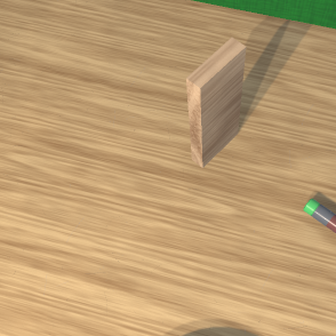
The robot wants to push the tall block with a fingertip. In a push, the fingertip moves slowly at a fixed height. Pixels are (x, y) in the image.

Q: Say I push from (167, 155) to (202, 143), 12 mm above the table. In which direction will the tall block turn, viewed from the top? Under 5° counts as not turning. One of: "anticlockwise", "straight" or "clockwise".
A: anticlockwise
